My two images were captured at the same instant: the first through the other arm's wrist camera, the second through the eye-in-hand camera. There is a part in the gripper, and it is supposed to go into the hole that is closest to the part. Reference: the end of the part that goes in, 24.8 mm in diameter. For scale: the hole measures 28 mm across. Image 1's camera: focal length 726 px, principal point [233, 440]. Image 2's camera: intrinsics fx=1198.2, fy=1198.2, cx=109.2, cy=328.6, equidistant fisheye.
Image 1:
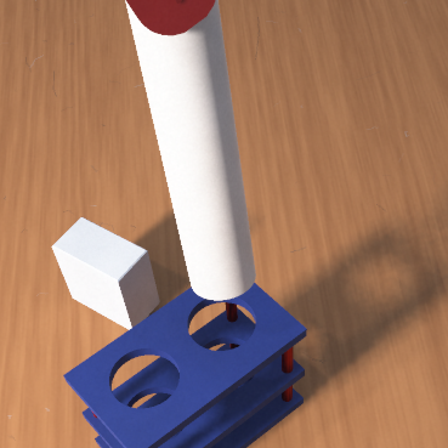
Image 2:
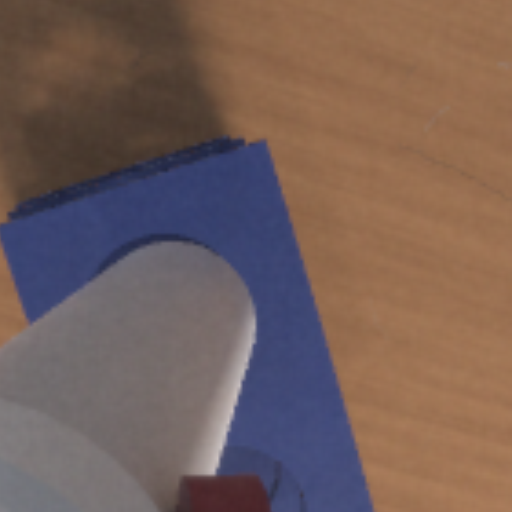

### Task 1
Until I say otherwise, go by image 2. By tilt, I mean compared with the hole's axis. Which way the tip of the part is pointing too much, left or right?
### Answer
It points too much to the right.
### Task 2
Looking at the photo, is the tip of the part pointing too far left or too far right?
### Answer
It's pointing too far right.
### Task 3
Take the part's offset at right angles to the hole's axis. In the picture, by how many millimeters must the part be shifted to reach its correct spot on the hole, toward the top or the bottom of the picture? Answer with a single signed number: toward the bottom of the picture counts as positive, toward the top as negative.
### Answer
+2.9 mm
